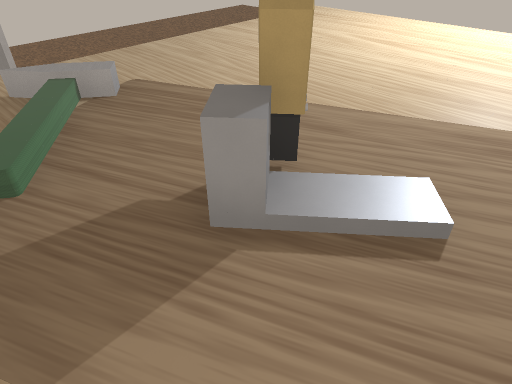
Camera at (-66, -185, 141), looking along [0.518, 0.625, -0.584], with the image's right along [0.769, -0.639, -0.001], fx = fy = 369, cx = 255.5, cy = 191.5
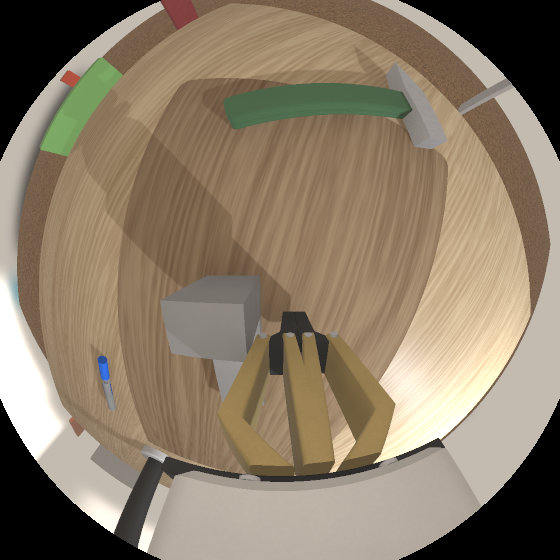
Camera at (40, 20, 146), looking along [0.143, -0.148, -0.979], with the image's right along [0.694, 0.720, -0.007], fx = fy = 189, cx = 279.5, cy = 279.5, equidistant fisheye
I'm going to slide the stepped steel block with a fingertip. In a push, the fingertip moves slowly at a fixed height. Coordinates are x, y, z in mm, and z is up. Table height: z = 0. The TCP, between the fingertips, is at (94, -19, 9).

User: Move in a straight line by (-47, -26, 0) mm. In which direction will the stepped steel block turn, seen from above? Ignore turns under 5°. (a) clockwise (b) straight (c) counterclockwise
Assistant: c

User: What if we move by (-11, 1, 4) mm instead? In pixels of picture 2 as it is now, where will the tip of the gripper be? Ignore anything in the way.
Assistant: (285, 316)

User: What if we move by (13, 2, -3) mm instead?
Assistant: (305, 331)
